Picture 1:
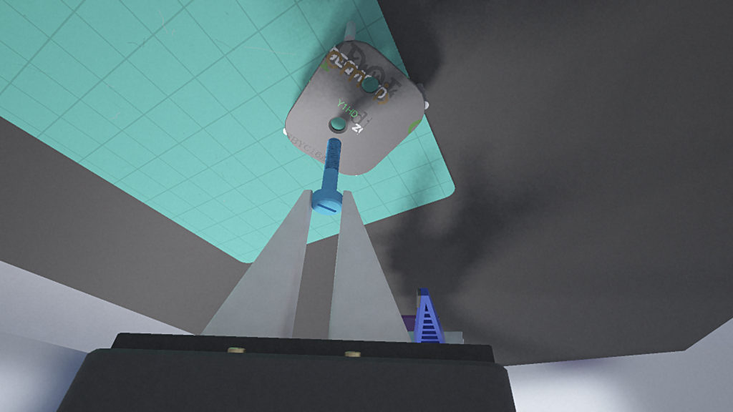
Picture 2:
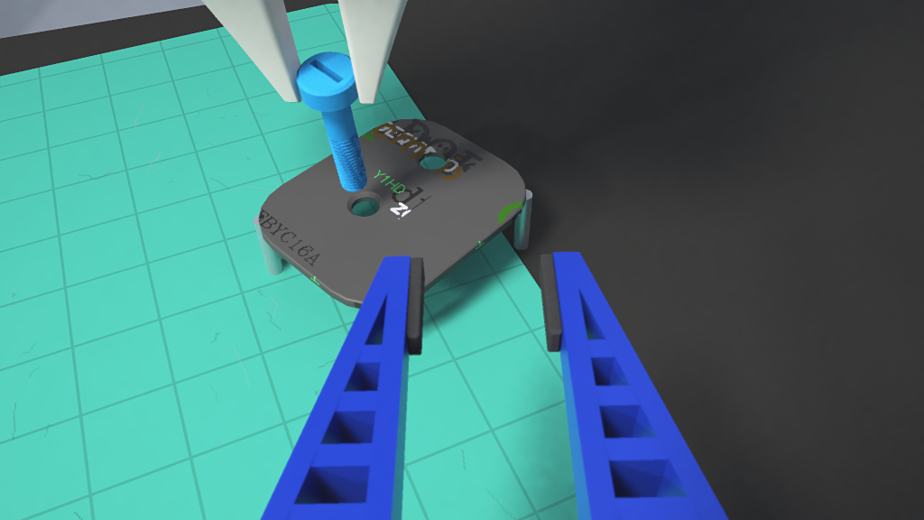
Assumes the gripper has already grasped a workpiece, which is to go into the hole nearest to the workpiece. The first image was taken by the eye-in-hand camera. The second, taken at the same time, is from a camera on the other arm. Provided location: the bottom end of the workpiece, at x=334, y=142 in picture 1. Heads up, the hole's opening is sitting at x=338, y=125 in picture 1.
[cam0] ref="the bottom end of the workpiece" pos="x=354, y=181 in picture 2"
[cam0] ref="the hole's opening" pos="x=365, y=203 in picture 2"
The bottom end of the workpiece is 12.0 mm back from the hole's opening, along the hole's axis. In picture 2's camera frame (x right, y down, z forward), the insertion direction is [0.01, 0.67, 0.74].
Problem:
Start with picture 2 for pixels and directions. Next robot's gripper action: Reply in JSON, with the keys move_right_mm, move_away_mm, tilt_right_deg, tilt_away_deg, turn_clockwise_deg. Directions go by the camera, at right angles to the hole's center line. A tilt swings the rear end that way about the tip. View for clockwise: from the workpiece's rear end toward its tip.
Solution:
{"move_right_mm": 2.3, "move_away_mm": 3.0, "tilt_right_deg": 4, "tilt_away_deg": 10, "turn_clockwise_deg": 0}

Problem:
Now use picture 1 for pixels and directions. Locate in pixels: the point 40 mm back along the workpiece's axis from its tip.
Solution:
x=327, y=202

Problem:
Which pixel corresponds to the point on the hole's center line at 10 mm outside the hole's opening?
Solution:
x=336, y=135

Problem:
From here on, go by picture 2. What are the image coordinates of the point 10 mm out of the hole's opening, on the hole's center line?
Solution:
x=361, y=179

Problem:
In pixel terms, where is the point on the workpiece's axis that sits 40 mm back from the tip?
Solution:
x=329, y=81

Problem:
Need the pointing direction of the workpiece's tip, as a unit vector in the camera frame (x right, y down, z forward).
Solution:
[0.04, 0.53, 0.85]

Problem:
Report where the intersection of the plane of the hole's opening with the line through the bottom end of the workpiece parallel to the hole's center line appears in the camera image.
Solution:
x=358, y=211

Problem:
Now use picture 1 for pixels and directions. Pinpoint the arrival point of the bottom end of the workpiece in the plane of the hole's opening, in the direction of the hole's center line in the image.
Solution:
x=336, y=130

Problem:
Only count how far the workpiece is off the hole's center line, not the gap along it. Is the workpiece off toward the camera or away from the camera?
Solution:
away from the camera

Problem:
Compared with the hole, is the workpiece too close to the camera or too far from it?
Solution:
Too far
